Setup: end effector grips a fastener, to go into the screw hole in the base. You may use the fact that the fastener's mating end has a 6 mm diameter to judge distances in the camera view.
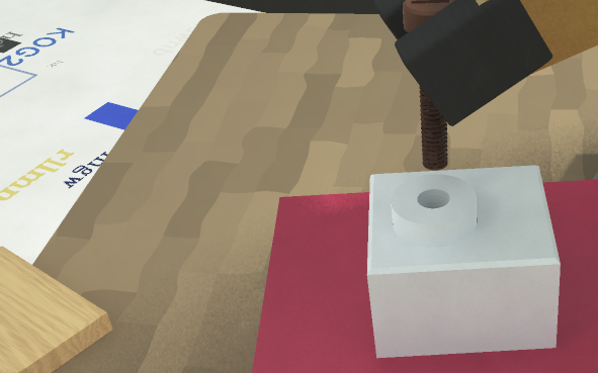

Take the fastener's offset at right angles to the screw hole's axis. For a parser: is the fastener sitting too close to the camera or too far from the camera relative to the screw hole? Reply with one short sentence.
It is too far from the camera.

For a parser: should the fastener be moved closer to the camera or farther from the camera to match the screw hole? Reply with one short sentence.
It should be moved closer to the camera.

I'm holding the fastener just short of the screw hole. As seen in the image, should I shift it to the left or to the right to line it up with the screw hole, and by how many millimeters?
To the left, 1 mm

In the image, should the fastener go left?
Yes

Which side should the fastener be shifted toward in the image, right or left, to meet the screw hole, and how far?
Left, 1 mm

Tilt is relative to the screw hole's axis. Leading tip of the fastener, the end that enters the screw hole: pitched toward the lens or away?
Toward the lens

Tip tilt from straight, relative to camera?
1.8° toward the camera.
